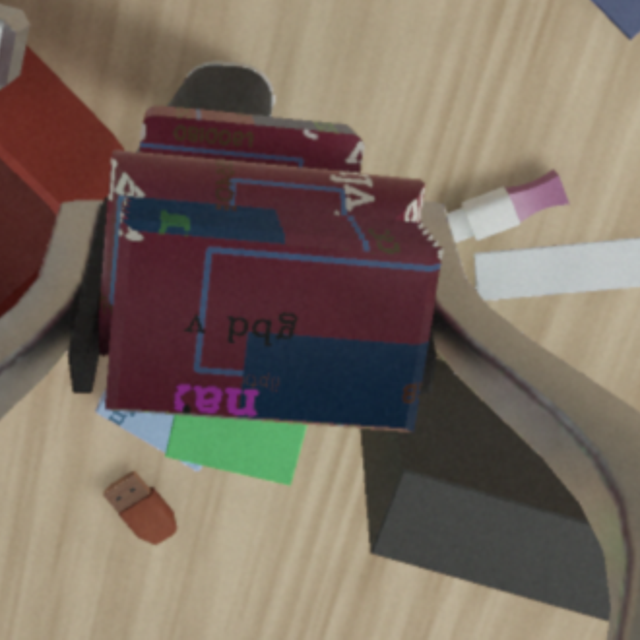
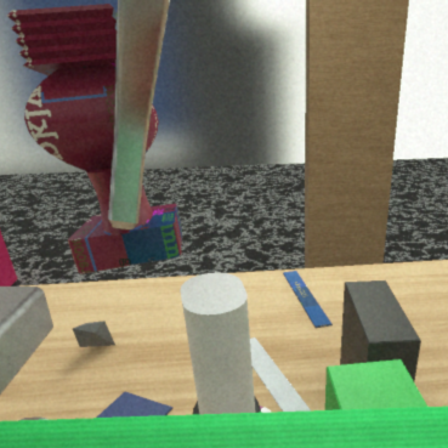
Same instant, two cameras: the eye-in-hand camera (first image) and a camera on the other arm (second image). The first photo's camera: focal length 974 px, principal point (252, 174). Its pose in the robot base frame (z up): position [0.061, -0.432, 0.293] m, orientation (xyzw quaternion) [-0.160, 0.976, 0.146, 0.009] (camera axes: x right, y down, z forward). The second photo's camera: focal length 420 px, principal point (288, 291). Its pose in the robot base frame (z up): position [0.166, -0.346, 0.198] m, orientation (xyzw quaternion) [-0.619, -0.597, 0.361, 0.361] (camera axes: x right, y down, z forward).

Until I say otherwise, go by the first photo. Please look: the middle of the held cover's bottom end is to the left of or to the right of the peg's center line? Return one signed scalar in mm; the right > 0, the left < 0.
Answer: 9.4
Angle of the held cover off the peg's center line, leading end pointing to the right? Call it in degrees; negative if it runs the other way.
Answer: -6
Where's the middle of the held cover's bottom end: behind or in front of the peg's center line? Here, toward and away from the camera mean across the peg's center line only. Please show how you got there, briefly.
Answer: The first photo: leading end at (242, 194), peg at (151, 276)
The second photo: leading end at (137, 249), peg at (213, 291)
Let g be the gap along the axis, d the offset away from the first photo's camera, and s the offset to the right in the first photo
s ≈ 9.4 mm
In the first photo it looks -16.6 mm out along the axis: 0.41 g + 0.91 d - 0.06 s = -16.6
In the second photo it looks 14.2 mm out along the axis: 0.88 g - 0.09 d + 0.46 s = 14.2
Solving: g = 9.0 mm, d = -21.7 mm
Final answer: in front
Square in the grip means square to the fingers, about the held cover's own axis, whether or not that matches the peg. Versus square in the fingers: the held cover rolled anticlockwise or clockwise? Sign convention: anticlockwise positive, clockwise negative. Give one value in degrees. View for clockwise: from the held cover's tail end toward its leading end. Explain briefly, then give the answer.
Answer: Across its leading end, its midline runs from (138, 185) to (345, 204)
Square in the fingers, that would run from (137, 196) to (346, 193)
So it's rolled about 6° clockwise
Final answer: -6
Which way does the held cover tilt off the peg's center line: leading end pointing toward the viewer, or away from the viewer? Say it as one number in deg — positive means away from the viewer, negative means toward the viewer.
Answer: 5
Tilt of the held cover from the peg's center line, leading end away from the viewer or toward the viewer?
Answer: away
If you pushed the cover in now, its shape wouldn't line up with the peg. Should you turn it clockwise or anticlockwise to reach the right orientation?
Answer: Turn it anticlockwise.
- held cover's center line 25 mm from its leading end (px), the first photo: (253, 244)
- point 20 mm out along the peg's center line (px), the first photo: (129, 329)
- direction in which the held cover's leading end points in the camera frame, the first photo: [-0.07, -0.23, 0.97]
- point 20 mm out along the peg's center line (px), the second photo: (204, 220)
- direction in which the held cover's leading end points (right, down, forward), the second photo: [0.11, 0.92, 0.38]
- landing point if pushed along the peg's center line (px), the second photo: (142, 277)
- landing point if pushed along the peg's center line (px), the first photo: (246, 178)
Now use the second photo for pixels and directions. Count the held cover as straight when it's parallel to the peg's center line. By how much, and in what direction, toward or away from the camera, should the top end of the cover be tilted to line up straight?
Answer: 7° toward the camera
